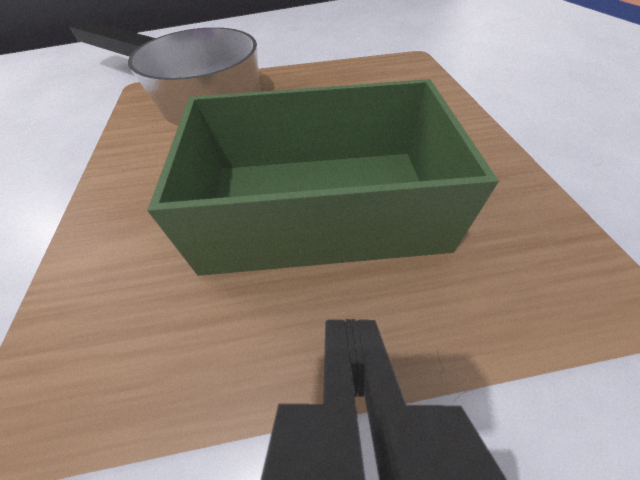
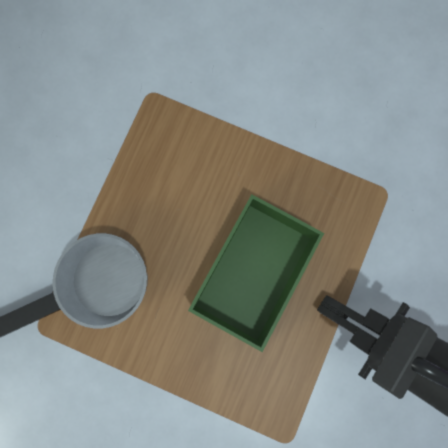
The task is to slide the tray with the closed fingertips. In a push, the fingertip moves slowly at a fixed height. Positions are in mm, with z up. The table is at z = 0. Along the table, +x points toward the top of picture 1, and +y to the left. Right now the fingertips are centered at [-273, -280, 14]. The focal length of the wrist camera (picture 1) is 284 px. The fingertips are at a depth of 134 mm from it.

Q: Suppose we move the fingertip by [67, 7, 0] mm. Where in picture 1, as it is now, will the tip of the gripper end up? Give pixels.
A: [332, 222]

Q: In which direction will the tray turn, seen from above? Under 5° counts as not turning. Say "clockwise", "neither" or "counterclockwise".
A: neither

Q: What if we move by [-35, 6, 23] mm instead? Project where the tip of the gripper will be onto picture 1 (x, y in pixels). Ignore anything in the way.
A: [343, 415]
